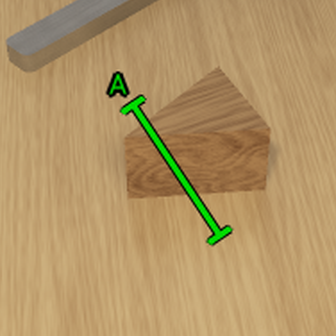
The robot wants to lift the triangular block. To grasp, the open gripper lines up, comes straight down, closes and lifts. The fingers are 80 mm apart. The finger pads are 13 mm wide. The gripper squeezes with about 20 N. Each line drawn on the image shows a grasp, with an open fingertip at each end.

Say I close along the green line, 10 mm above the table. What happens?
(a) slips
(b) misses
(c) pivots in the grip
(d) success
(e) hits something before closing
d
